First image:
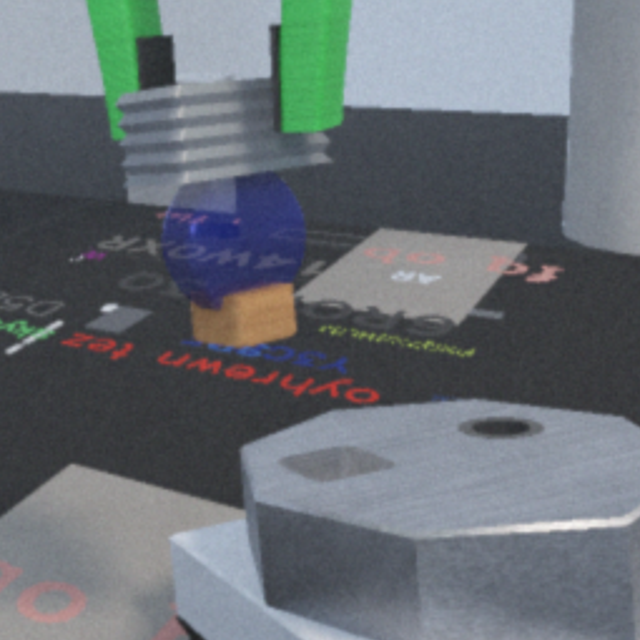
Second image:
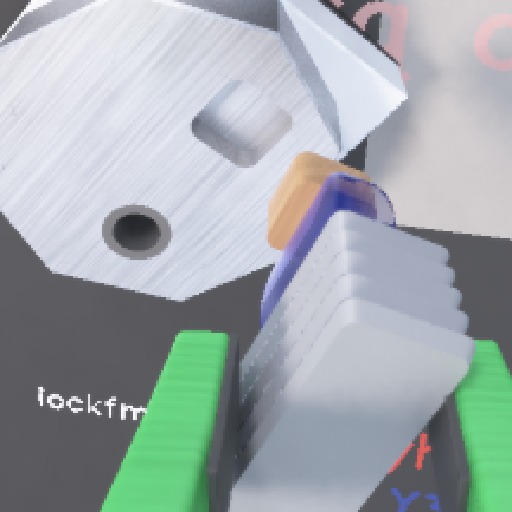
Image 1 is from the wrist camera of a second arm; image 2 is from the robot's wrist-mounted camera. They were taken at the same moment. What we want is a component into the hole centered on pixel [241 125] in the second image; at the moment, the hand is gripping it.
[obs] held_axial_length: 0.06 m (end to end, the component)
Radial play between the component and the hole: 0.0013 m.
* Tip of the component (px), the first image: (244, 337)
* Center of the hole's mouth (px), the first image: (334, 462)
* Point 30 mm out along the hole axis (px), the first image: (323, 333)
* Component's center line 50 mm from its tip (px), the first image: (224, 124)
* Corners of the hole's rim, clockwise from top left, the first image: (270, 460), (349, 443), (403, 465), (319, 484)
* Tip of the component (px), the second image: (319, 192)
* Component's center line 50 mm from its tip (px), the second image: (334, 386)
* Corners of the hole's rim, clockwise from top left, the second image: (236, 73), (300, 121), (247, 173), (183, 129)
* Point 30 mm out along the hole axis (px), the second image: (235, 197)
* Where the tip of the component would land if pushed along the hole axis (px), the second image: (314, 122)
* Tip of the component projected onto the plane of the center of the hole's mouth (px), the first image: (256, 458)
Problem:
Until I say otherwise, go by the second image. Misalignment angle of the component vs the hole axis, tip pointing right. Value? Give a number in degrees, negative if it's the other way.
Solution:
0
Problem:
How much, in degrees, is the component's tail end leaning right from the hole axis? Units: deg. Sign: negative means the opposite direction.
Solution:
0
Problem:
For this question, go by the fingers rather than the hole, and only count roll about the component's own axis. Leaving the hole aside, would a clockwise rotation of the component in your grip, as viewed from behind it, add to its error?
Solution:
Yes
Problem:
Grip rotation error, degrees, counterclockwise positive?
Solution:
-26°
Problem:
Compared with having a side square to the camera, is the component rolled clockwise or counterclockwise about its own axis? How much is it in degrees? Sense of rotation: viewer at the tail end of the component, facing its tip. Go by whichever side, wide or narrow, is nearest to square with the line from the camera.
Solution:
Clockwise, 30°
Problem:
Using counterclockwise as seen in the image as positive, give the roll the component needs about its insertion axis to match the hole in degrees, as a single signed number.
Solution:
-15
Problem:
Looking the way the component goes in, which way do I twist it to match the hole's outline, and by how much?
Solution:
Clockwise, 15°
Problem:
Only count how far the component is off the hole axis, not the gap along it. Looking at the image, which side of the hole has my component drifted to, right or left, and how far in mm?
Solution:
Right, 18 mm
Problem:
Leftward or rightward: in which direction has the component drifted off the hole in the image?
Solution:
Rightward
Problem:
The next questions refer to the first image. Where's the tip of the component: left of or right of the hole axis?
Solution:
Left
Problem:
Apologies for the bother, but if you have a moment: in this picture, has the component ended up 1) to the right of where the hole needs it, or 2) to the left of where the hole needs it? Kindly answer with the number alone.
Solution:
2
